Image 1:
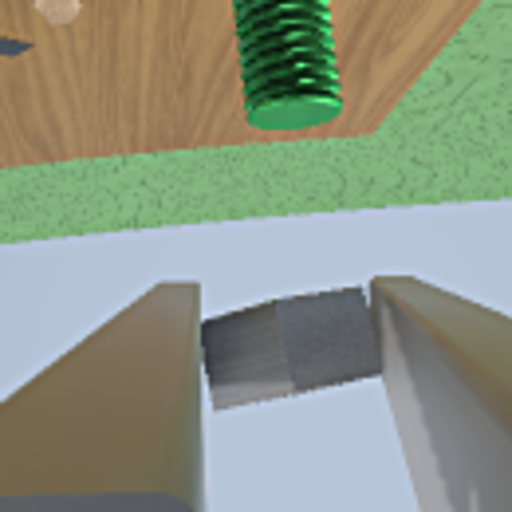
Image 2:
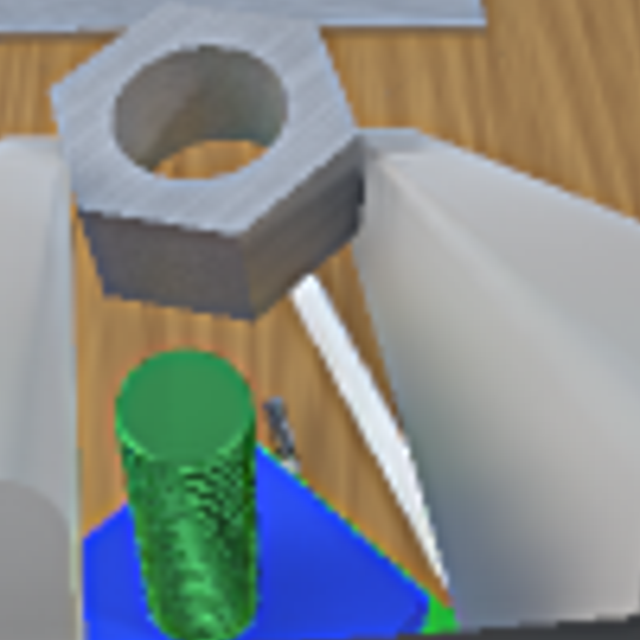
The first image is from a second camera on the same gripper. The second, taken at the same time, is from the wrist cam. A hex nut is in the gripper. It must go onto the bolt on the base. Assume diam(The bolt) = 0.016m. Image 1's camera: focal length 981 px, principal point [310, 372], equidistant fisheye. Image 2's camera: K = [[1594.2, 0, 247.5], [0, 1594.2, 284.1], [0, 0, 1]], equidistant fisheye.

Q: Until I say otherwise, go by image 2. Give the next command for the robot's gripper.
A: Tilt the hex nut's rear end 5° to the right, pivoting on its leading end. Move the hex nut 5.2 mm to the left and 4.0 mm toward the viewer. Then slide it straight on.
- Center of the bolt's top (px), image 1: [294, 116]
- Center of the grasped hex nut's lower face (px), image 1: [282, 308]
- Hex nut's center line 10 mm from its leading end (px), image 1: [295, 370]
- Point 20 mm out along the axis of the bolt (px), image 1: [310, 240]
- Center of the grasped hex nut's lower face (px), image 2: [218, 203]
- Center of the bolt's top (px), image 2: [183, 404]
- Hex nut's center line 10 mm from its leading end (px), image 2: [204, 136]
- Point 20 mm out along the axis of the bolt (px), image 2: [173, 298]
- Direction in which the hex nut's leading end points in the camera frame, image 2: [0.11, 0.58, 0.81]
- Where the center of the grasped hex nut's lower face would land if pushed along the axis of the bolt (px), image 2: [227, 370]
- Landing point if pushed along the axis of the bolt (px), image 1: [260, 127]
